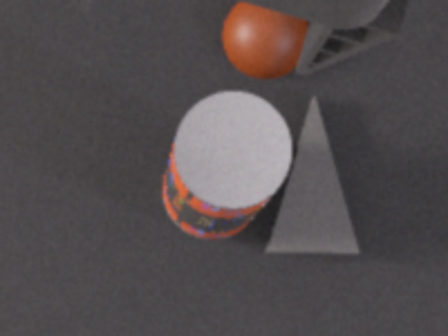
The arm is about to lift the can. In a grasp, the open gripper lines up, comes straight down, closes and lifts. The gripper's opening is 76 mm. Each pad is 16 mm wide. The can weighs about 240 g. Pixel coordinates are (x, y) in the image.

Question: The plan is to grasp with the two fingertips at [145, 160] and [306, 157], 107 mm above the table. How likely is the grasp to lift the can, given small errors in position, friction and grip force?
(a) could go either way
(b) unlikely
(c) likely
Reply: c
